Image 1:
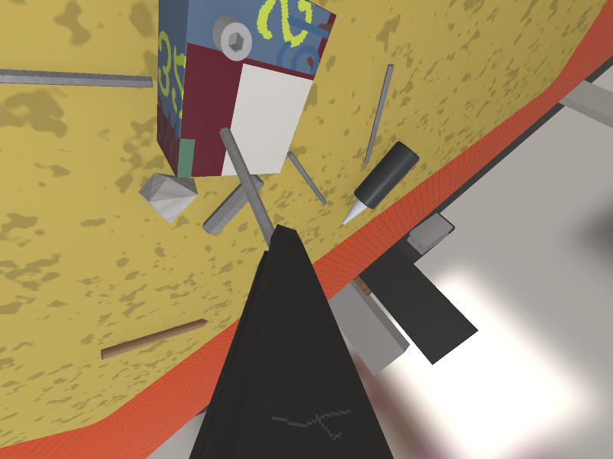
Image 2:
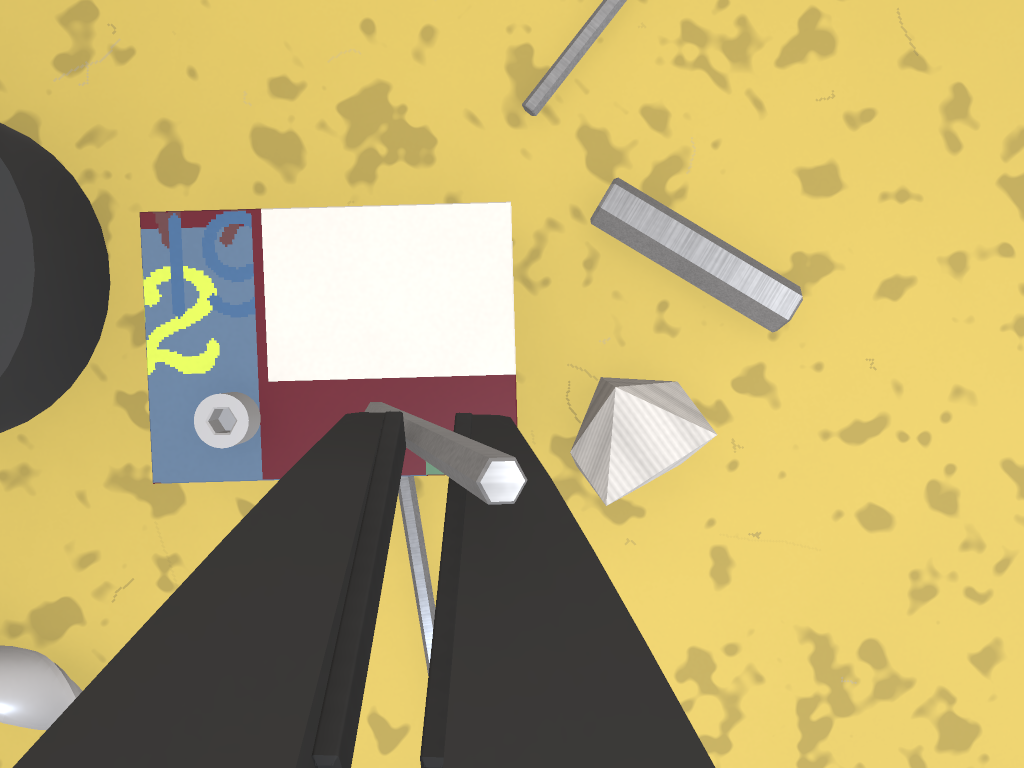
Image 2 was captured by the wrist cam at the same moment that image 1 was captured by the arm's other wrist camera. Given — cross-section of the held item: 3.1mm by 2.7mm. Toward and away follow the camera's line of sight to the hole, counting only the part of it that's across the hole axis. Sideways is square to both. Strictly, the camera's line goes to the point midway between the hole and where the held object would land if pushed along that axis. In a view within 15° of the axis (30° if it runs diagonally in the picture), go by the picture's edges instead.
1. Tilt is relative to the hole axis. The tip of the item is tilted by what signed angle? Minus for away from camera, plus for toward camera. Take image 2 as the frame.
-17°

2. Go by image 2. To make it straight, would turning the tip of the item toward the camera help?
Yes

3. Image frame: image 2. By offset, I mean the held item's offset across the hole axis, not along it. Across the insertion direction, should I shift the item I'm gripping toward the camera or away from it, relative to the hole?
I should shift it away from the camera.

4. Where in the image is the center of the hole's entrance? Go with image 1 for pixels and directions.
[236, 42]

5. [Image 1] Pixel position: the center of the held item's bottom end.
[224, 131]

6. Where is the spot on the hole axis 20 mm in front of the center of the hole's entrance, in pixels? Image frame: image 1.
[282, 81]

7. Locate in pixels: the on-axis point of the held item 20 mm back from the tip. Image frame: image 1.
[251, 192]

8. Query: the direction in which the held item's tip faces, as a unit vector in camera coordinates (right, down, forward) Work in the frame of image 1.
[-0.42, -0.87, 0.26]

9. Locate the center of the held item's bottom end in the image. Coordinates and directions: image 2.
[375, 412]

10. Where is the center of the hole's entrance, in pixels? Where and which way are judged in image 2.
[221, 421]

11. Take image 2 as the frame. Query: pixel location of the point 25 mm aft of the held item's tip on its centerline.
[406, 428]

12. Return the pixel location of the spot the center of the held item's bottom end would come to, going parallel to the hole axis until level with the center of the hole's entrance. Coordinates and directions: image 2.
[376, 411]

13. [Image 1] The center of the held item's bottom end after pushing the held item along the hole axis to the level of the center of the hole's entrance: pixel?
[223, 129]
